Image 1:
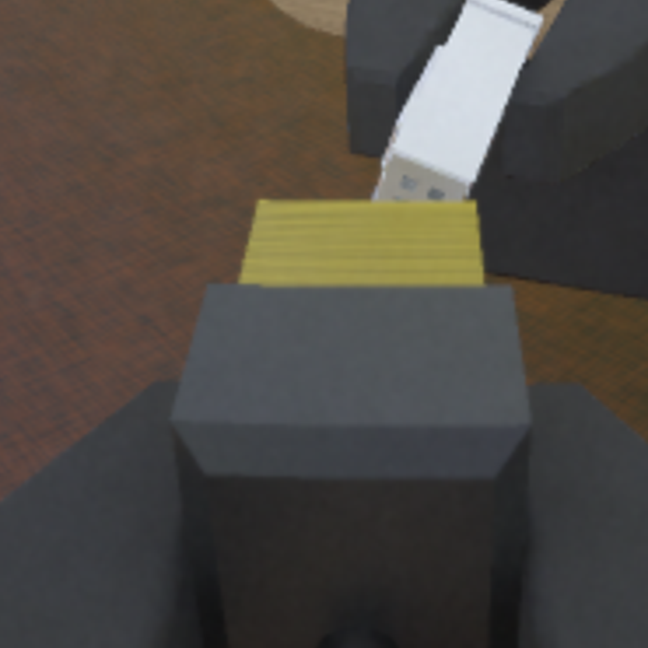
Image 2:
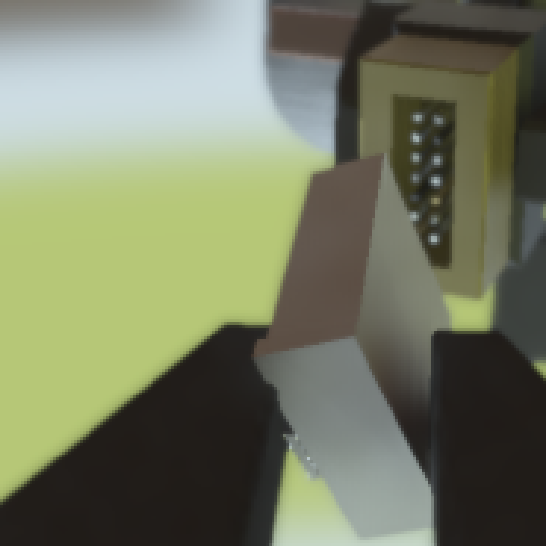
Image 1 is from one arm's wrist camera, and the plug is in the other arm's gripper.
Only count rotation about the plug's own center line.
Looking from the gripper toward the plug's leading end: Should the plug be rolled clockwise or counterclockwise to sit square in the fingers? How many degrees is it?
Clockwise, 20°
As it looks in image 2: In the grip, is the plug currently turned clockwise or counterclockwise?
Counterclockwise
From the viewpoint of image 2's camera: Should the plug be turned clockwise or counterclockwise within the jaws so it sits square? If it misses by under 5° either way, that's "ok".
Clockwise
